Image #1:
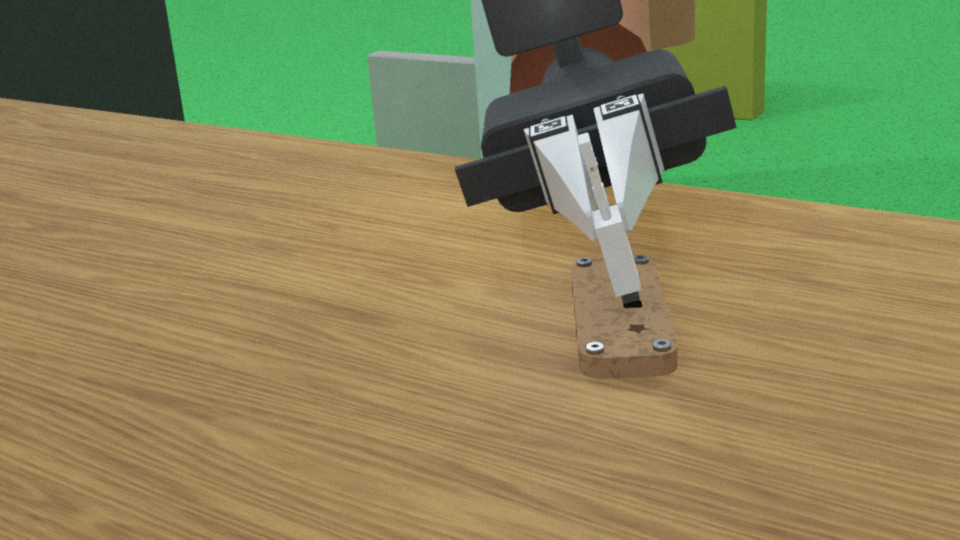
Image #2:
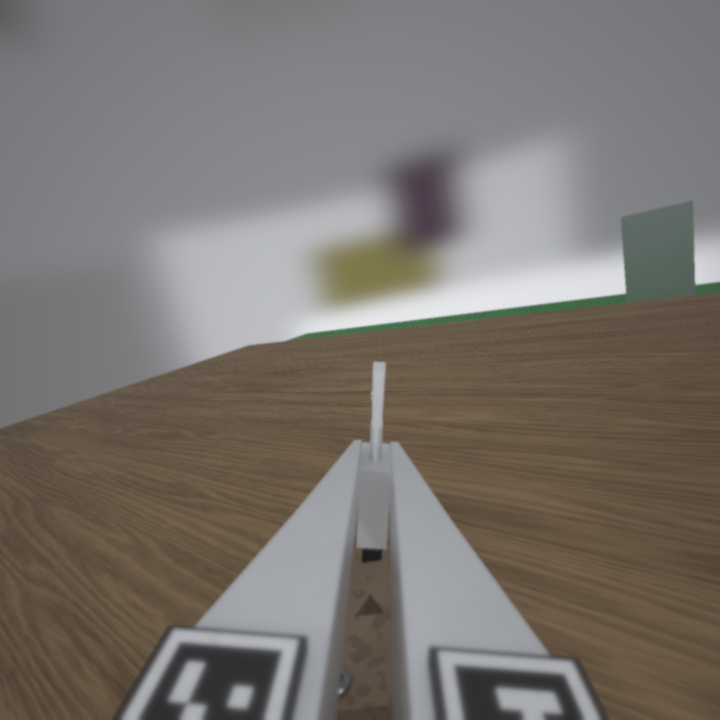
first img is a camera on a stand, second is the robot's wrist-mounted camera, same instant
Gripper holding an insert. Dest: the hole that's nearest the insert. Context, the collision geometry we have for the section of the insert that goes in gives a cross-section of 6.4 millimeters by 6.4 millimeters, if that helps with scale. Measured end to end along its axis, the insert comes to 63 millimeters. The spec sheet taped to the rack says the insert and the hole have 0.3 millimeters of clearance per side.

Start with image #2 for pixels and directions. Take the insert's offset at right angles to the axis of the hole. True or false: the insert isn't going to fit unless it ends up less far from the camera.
True
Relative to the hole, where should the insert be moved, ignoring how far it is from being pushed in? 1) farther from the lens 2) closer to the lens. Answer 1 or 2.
2
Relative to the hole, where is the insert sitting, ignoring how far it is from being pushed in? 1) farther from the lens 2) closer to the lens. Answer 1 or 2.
1
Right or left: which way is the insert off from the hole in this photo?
It's off to the right.
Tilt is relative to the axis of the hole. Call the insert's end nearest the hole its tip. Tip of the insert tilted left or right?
Left
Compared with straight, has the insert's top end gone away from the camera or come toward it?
Toward
